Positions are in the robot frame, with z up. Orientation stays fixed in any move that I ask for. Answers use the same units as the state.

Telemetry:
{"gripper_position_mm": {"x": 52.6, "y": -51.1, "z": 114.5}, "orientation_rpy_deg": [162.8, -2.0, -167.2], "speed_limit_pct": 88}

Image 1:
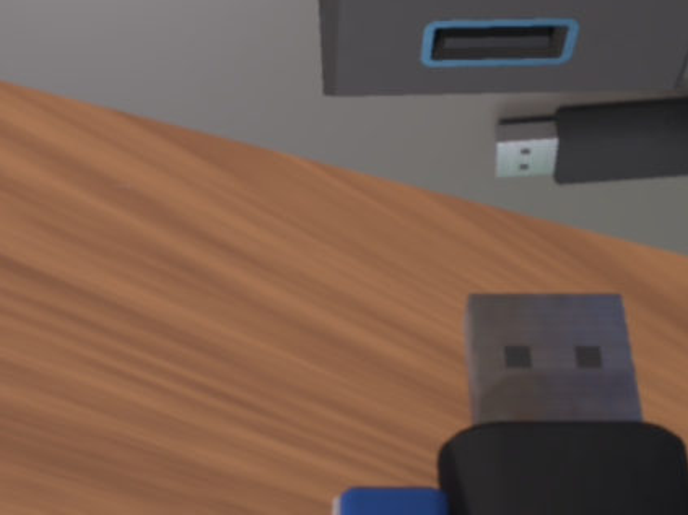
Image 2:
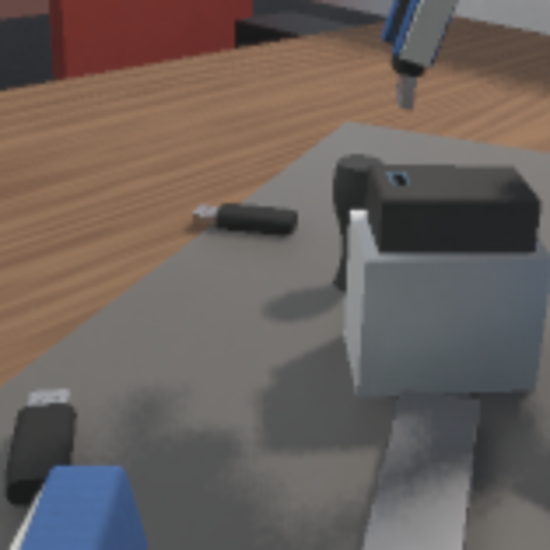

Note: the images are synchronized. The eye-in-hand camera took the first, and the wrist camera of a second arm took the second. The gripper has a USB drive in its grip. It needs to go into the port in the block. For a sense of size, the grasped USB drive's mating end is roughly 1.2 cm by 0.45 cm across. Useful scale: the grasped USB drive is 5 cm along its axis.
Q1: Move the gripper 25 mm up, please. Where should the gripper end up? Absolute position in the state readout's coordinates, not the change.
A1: {"x": 52.6, "y": -51.1, "z": 139.5}
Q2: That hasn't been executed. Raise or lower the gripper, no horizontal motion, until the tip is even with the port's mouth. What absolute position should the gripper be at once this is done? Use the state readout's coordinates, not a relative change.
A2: {"x": 52.6, "y": -51.1, "z": 87.4}
